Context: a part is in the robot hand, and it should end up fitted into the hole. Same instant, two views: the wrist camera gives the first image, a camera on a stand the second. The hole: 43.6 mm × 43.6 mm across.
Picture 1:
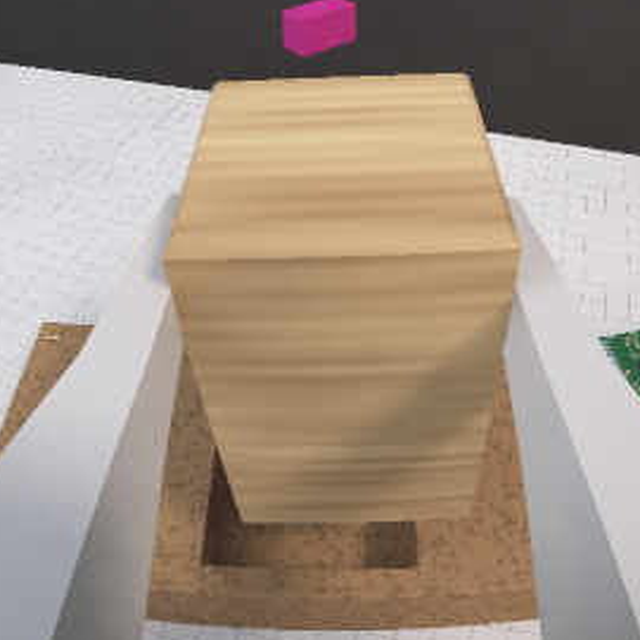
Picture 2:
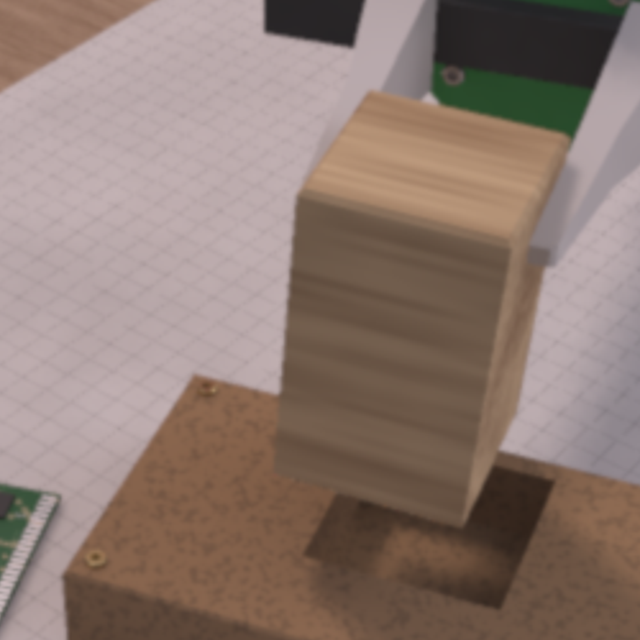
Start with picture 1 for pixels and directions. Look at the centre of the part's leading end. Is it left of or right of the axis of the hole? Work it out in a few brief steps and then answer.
Bottom at (354, 434), hole at (311, 479)
Gap along the axis ≈ 17.5 mm
Pushed straight in, it lands at (353, 478)
Its miss has a component of 42.0 px right
Scale that way ≈ 4.65 px/mm
Offset = 42.0 / 4.65 = 9.0 mm
So: right

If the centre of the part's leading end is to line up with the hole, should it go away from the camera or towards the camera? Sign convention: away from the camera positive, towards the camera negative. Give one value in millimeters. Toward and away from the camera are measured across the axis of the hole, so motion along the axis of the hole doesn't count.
0.0

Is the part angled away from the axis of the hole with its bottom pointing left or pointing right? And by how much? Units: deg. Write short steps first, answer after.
Bottom at (354, 434)
50 mm back along its center line: (345, 249)
If it were straight, that would be at (356, 244)
The difference has a component of 11.7 px left
At about 6.73 px/mm, that's 11.7 / 6.73 = 1.7 mm
Its top leans asin(1.7 / 50) = 2° that way, so its bottom points right
So: right, 2°

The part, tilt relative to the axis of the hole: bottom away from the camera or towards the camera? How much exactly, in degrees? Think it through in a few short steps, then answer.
If it were straight, the part would be seen about 34° from end-on
It's seen about 33° from end-on
Its top leans 34 - 33 = 1° towards the camera, so its bottom points away from the camera
So: away, 1°
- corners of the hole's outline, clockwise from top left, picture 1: (222, 399), (406, 400), (419, 567), (200, 564)
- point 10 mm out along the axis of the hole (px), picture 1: (309, 455)
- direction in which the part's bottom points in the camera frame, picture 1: [0.04, 0.83, 0.55]
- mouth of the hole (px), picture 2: (431, 517)
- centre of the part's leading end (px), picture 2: (396, 446)
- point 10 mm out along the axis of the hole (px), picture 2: (435, 482)
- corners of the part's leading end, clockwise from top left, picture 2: (341, 372), (509, 418), (456, 527), (280, 475)
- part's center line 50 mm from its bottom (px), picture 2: (425, 245)
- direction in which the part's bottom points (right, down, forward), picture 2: [-0.02, 0.69, 0.72]
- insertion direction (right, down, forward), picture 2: [0.02, 0.69, 0.73]
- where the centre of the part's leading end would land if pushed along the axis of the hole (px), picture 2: (391, 508)
